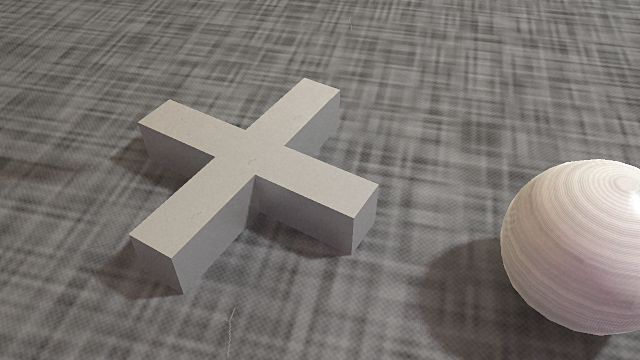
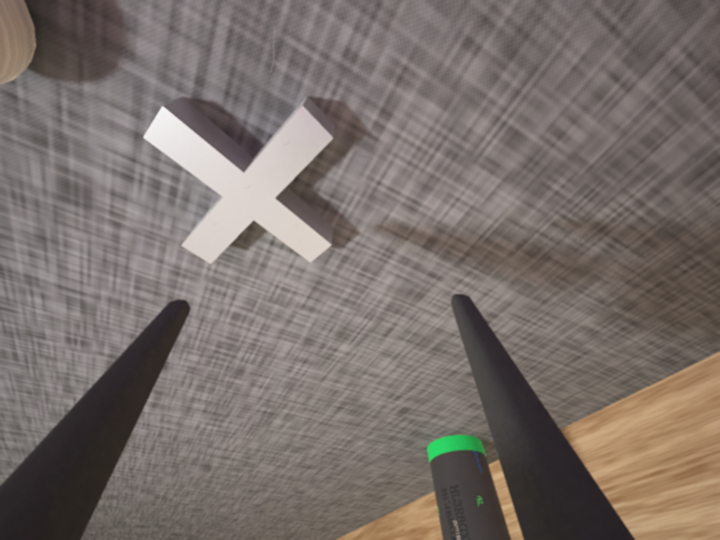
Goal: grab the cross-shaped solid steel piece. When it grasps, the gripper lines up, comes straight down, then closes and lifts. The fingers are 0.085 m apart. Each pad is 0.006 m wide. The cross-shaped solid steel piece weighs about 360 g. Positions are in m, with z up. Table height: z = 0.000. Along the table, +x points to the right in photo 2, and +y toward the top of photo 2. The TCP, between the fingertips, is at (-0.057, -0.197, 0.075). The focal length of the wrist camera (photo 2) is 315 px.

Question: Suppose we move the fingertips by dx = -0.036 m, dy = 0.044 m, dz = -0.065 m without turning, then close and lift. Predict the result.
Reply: It slips out as the fingers close.

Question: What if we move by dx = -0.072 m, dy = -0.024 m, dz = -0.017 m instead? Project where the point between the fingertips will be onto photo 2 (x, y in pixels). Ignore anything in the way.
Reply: (153, 316)

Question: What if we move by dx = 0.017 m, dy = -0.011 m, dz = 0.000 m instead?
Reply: (372, 323)

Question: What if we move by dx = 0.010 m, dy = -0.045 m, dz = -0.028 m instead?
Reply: (353, 326)

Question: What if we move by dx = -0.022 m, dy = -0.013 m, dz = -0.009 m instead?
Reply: (267, 311)
